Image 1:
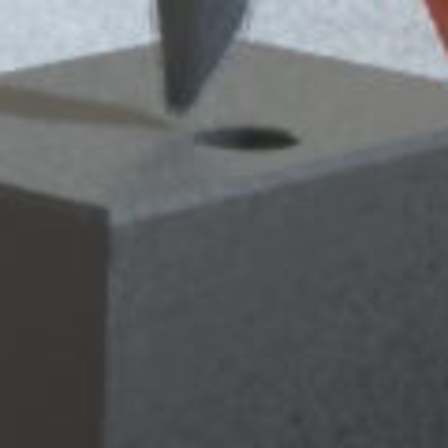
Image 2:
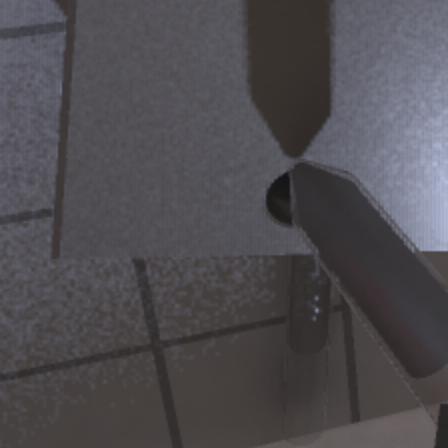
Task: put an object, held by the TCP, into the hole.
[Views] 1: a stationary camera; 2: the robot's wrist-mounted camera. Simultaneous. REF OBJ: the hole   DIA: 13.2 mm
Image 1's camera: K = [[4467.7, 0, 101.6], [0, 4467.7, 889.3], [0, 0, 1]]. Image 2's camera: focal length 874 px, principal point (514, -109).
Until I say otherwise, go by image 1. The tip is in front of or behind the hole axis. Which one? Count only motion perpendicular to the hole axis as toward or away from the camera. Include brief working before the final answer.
Image 1: tip at (177, 113), hole at (243, 137)
Image 2: tip at (297, 166), hole at (303, 198)
Let g be the gap along the axis, d the offset away from image 1's camera, and s the offset to the right in image 1
s ≈ -8.1 mm
In image 1 it looks 2.5 mm out along the axis: 0.98 g + 0.22 d = 2.5
In image 2 it looks -0.6 mm across the axis (right is positive): 0.88 d + 0.47 s = -0.6
Solving: g = 1.7 mm, d = 3.6 mm
Final answer: behind

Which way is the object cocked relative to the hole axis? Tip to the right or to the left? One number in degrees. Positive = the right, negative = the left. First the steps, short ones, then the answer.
Tip at (177, 113)
10 mm back along its center line: (195, 31)
If it were straight, that would be at (180, 30)
The difference has a component of 14.9 px to the right
At about 8.34 px/mm, that's 14.9 / 8.34 = 1.8 mm
Its rear end leans asin(1.8 / 10) = 10° that way, so its tip points to the left
Final answer: -10

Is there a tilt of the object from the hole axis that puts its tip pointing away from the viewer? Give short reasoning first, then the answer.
If it were straight, the object would be seen about 78° from end-on
It's seen about 98° from end-on
Its rear end leans 98 - 78 = 20° away from the viewer, so its tip points toward the viewer
Final answer: no

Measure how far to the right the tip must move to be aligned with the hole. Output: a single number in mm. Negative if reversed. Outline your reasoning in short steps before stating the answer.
Tip at (177, 113), hole at (243, 137)
Gap along the axis ≈ 1.8 mm
Pushed straight in, it lands at (176, 127)
Its miss has a component of 67.5 px to the left
Scale that way ≈ 8.33 px/mm
Offset = 67.5 / 8.33 = 8.1 mm
Final answer: +8.1

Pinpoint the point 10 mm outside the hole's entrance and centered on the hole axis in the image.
(247, 54)

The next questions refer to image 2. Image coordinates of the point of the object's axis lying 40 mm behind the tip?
(419, 321)

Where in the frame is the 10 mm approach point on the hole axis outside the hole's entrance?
(305, 239)

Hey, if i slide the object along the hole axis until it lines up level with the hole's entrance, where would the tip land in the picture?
(296, 159)
